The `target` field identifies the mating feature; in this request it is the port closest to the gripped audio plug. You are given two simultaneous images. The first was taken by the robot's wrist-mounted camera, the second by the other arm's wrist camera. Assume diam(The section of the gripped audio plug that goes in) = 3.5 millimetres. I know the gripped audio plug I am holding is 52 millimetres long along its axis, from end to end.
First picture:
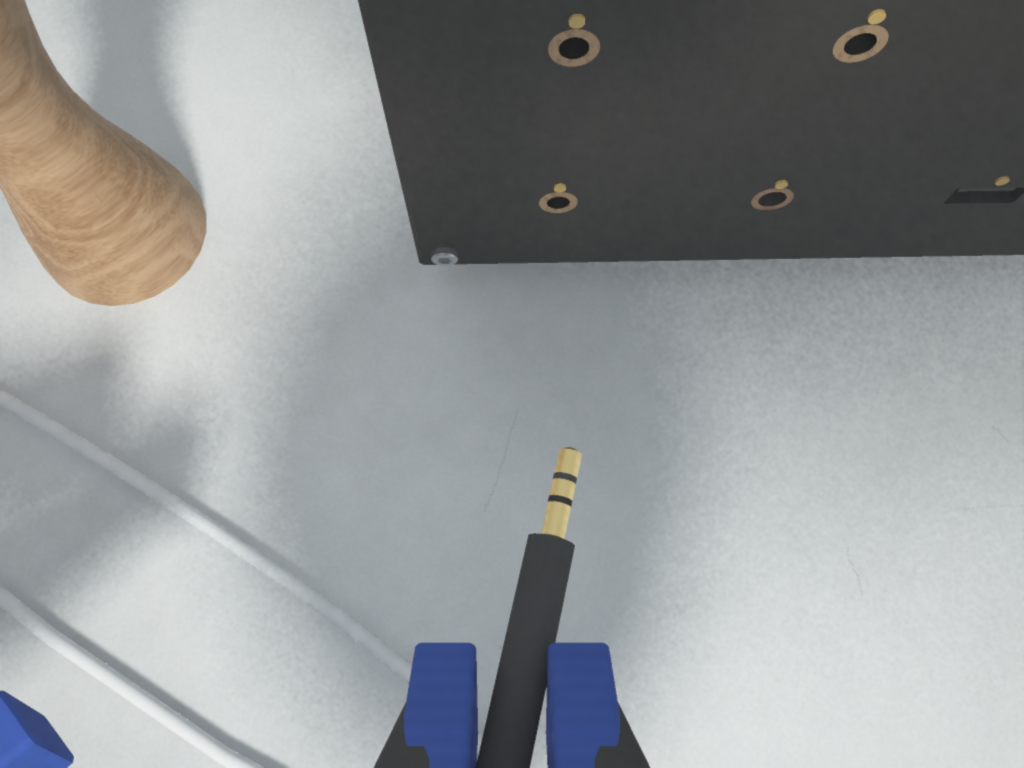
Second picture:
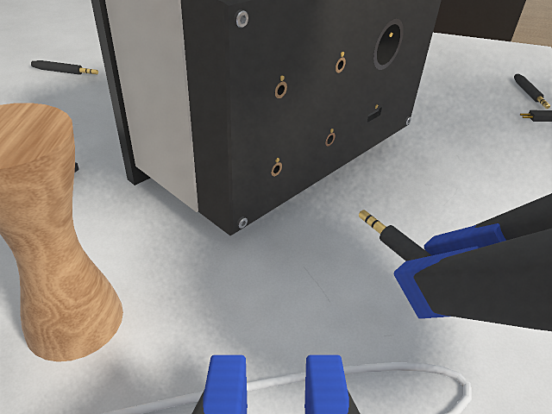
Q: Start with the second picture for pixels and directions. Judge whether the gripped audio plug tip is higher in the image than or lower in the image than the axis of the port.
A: higher
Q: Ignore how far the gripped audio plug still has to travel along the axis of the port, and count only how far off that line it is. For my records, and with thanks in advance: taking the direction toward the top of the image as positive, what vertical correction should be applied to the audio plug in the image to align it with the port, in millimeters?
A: -2.2 mm
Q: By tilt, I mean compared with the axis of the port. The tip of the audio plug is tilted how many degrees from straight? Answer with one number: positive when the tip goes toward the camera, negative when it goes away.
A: -13°
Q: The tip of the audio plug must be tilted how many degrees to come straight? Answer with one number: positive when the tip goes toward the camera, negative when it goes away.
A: +13°
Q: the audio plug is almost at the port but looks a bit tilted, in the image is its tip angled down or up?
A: its tip is angled up.
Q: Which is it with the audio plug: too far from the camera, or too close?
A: Too close to the camera, 1.9 mm.
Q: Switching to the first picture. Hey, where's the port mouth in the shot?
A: (558, 202)
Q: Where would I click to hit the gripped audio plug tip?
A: (571, 450)
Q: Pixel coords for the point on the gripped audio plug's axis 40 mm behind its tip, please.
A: (509, 734)
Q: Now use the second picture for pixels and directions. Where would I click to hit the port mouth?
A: (276, 169)
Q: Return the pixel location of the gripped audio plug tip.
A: (361, 213)
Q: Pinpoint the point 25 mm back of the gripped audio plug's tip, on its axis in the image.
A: (409, 250)
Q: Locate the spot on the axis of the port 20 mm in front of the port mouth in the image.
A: (311, 190)
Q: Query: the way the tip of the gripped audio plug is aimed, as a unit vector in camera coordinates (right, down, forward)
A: [-0.52, -0.50, 0.69]
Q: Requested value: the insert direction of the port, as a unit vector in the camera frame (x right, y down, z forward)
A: [-0.72, -0.47, 0.52]
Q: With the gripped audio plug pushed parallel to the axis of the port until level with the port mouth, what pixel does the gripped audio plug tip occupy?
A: (277, 163)
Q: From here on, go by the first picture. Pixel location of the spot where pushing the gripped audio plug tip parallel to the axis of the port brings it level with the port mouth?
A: (559, 193)
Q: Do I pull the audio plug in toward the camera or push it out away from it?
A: Push it out away from the camera, 2.9 mm.
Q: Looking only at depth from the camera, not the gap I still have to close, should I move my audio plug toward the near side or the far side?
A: Toward the far side.
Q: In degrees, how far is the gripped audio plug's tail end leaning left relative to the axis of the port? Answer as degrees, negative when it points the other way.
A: 14
